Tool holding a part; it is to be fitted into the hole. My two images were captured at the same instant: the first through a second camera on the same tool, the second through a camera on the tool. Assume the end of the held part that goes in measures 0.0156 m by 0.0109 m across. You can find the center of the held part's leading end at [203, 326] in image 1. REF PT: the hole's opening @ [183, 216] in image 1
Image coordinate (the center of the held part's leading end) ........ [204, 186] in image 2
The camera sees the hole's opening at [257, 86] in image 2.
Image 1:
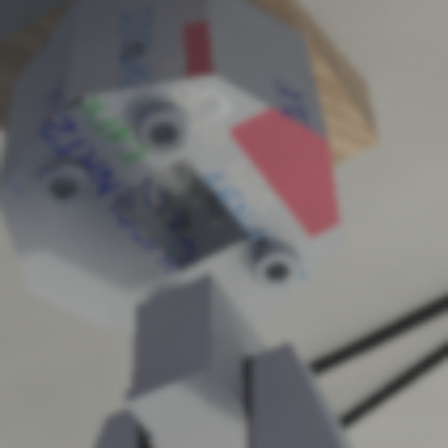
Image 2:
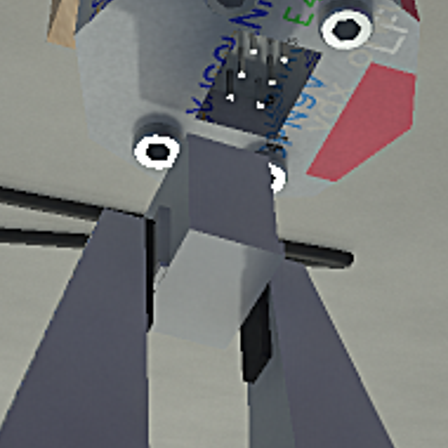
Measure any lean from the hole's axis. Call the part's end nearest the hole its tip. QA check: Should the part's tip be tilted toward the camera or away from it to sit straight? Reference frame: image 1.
The tip should be tilted 3° toward the camera.
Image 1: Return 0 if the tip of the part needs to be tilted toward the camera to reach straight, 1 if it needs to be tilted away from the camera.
0
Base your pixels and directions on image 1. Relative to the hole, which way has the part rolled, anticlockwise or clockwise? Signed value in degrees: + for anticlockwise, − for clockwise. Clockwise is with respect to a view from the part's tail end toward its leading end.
-2
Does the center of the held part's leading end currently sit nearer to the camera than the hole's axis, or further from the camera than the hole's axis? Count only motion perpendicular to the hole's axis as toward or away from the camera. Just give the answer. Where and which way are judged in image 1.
further
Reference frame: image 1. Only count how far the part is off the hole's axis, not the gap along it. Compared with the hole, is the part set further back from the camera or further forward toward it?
Further back
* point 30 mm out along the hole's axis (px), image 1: [190, 400]
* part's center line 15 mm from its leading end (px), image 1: [205, 418]
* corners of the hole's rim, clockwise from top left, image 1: [111, 196], [186, 156], [252, 236], [179, 272]
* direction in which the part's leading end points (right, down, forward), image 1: [0.00, -0.53, 0.85]
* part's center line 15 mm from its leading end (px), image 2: [207, 279]
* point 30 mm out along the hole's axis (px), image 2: [269, 275]
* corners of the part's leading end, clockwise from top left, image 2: [187, 130], [269, 155], [220, 238], [142, 216]
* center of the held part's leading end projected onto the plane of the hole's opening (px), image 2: [204, 132]
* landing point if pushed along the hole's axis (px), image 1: [200, 274]
